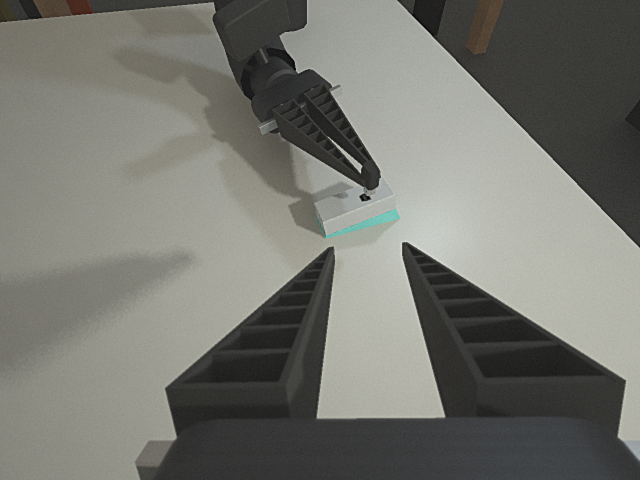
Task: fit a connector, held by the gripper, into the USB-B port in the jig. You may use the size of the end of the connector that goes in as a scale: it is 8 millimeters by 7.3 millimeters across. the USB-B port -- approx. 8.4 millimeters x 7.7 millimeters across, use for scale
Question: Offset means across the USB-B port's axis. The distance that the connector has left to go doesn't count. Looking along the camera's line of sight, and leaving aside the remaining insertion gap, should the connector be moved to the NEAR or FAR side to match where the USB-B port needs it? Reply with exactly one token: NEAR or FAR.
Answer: FAR

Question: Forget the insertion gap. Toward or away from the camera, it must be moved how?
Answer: Away from the camera

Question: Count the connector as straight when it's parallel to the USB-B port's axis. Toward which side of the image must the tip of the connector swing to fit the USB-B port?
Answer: Right

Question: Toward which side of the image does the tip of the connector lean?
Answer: Left

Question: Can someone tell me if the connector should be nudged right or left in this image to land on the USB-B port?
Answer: It should be nudged left.

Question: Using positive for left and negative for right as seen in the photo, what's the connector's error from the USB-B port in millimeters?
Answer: -3.8 mm

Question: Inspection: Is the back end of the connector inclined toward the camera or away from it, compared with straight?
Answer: The back end is inclined 6° toward the camera.
